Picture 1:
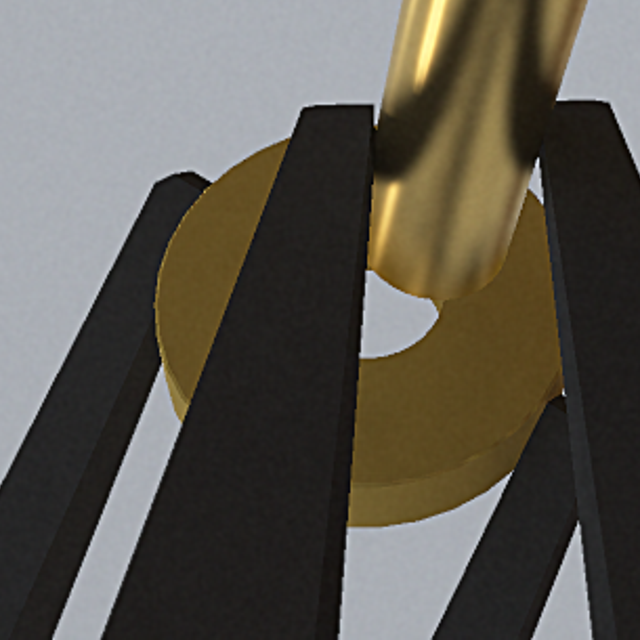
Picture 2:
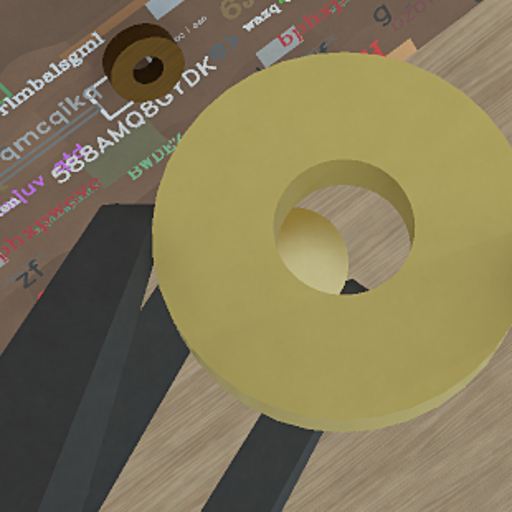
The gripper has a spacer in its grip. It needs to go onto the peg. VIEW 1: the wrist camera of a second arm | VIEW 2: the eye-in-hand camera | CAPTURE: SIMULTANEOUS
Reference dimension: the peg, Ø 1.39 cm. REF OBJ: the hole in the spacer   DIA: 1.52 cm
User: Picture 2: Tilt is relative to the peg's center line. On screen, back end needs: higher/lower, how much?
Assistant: Lower, 5°
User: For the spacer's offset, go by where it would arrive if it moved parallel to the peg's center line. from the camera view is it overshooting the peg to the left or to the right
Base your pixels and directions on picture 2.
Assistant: to the right
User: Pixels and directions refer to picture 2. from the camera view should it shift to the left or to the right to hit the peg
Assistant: to the left
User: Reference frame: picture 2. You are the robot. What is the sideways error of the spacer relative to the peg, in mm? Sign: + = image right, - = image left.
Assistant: +5 mm
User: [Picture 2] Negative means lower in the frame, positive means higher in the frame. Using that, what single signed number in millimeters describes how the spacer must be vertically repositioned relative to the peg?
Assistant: +1 mm
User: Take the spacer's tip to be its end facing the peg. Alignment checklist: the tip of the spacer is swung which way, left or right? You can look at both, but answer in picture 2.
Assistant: right
